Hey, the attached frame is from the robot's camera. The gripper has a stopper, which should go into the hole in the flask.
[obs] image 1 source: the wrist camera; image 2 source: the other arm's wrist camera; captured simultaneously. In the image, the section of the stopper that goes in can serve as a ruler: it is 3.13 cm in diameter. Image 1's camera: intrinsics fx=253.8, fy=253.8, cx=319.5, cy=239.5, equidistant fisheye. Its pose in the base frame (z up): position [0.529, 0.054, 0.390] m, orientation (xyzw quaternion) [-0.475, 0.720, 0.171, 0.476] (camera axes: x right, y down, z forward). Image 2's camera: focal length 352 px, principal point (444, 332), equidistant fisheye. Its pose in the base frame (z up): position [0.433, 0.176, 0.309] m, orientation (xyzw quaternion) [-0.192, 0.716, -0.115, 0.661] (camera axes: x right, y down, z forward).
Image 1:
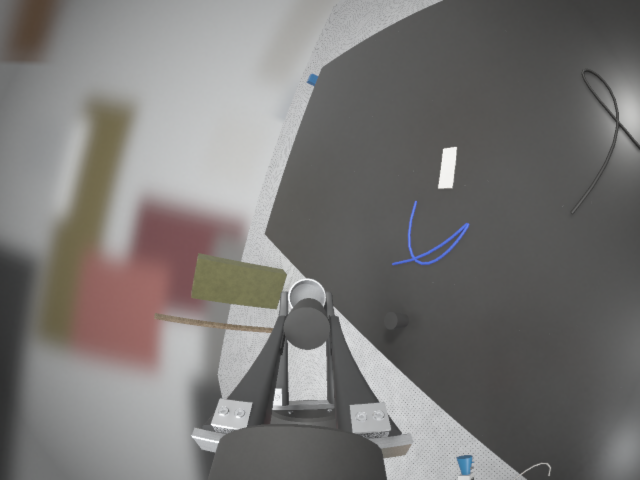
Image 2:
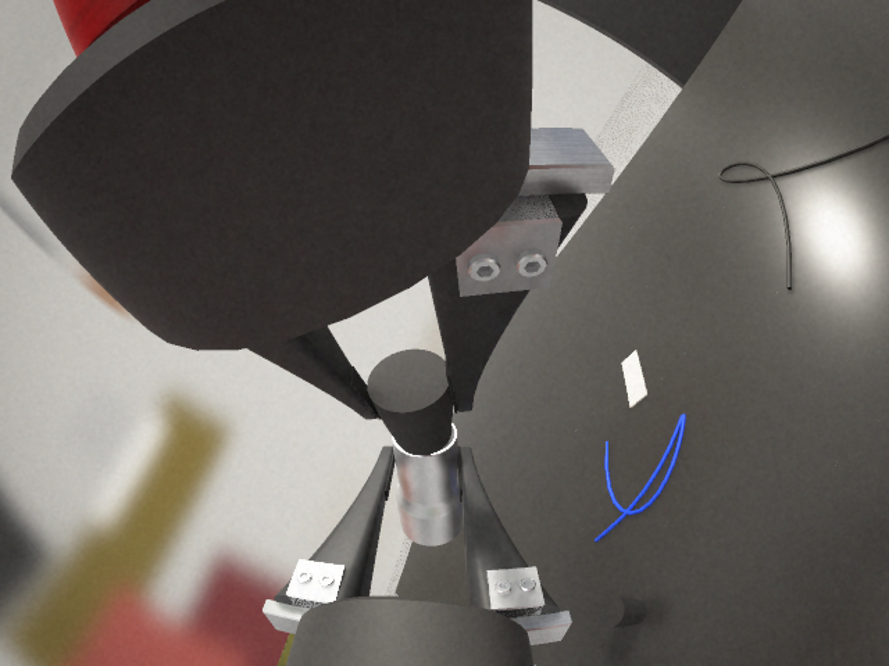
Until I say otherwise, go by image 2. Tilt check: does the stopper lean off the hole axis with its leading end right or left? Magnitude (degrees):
right, 7°

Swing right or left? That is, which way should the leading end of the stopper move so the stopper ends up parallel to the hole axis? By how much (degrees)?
left, 7°

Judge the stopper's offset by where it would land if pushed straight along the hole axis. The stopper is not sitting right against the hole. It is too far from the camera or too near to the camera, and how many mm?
Too near to the camera, by 14.1 mm.

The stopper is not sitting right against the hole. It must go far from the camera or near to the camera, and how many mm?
Far from the camera, by 14.1 mm.

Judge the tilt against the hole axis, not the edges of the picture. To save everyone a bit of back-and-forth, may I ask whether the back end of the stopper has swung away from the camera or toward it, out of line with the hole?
Toward
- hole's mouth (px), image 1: (307, 297)
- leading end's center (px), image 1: (309, 313)
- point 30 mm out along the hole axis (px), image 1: (308, 296)
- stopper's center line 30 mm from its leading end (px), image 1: (307, 325)
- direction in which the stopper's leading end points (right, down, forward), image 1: [0.00, -0.02, 1.00]
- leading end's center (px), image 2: (423, 431)
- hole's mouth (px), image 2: (424, 433)
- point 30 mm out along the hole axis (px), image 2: (420, 385)
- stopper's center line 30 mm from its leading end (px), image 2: (411, 391)
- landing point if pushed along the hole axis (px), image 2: (425, 451)
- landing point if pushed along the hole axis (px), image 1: (308, 312)

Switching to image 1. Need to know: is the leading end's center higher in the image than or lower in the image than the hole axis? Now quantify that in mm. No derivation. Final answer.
lower, 14.0 mm

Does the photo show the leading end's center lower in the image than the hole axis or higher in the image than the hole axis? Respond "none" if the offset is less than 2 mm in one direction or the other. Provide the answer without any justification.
lower
